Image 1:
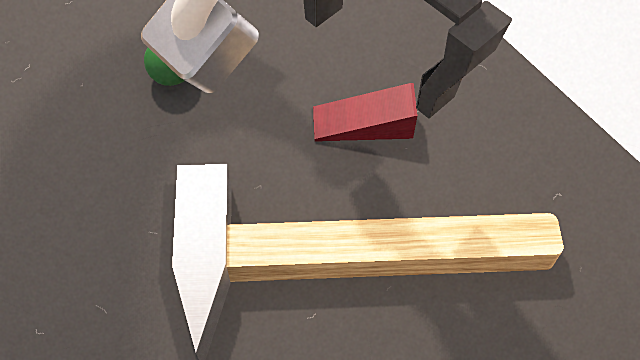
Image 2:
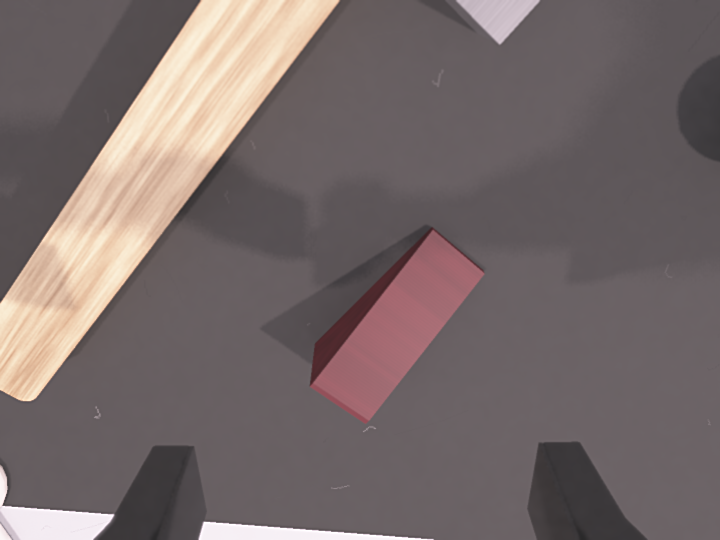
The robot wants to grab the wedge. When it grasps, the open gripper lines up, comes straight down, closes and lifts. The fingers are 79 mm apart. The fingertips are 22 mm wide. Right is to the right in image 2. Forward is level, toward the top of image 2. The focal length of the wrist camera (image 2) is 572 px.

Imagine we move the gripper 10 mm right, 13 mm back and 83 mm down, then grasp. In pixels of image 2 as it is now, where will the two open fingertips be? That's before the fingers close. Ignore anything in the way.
[285, 330] and [494, 328]

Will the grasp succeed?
Yes

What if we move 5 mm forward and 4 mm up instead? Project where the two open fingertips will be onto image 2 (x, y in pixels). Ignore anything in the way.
[193, 478] and [540, 475]
